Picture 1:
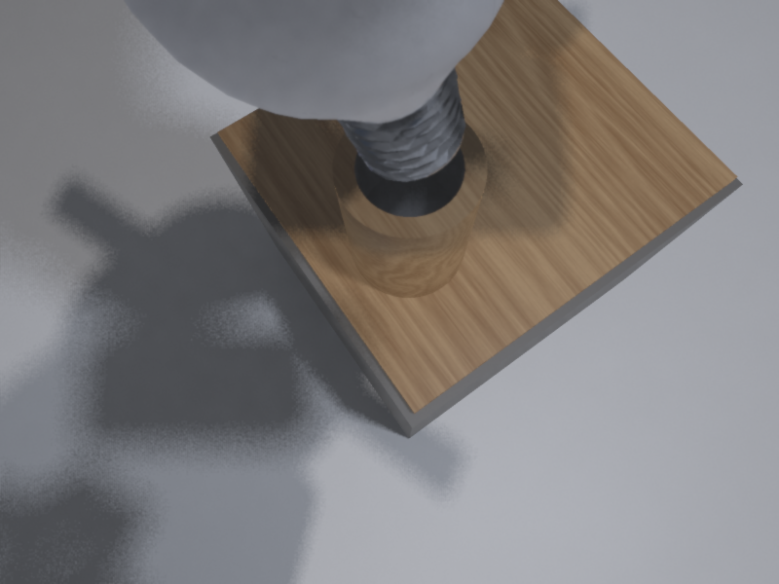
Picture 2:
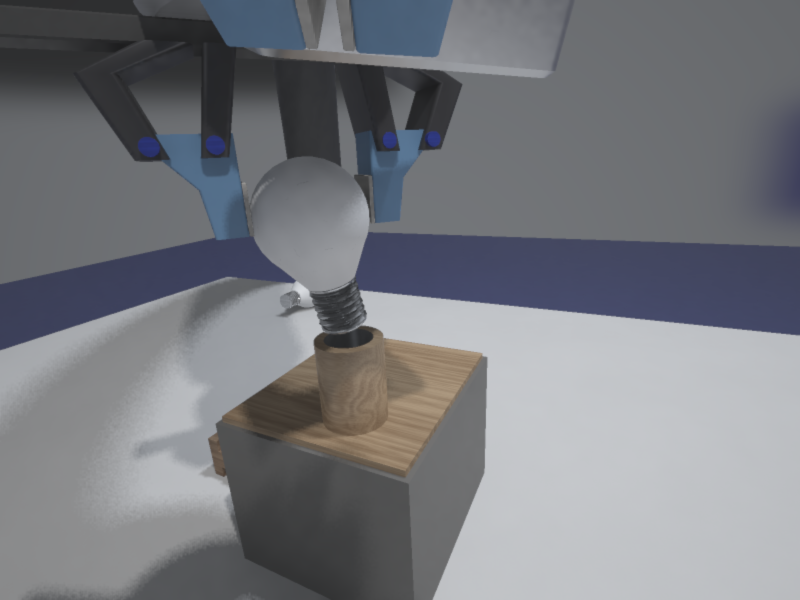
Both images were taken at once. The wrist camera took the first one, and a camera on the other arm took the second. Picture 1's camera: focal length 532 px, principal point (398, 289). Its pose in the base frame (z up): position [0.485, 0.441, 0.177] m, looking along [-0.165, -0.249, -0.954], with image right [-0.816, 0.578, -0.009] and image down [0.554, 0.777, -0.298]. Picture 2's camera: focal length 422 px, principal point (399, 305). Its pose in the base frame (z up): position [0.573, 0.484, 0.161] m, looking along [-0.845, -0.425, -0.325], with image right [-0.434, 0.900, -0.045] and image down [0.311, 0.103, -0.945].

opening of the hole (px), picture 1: (409, 166)
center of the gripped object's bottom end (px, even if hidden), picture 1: (410, 132)
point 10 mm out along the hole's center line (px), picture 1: (410, 129)
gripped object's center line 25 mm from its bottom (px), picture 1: (362, 9)
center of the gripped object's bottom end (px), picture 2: (344, 322)
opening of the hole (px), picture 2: (348, 338)
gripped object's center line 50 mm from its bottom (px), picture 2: (298, 181)
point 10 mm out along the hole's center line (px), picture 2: (346, 311)
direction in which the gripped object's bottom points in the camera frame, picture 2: [0.22, 0.87, 0.45]
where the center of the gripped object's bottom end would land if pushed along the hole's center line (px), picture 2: (345, 335)
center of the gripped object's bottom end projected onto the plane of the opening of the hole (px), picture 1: (410, 150)
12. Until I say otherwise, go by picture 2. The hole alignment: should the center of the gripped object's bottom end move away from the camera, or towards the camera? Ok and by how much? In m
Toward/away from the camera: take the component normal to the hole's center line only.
towards, 0.0028 m
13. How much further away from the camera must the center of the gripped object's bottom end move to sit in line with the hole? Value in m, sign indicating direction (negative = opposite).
-0.0028
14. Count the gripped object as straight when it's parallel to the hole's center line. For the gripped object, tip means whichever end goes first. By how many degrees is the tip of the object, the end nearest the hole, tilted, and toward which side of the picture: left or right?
11° to the right
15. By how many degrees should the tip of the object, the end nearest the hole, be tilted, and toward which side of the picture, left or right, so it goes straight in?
11° to the left
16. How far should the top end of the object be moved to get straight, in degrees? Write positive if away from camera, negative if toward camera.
+7°
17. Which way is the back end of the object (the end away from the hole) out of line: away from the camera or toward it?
Toward it
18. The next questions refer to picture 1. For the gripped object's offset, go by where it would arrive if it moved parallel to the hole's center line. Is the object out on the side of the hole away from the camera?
Yes
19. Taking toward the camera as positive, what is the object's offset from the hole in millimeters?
-3.0 mm
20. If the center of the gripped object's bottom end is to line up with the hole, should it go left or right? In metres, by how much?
left, 0.0001 m
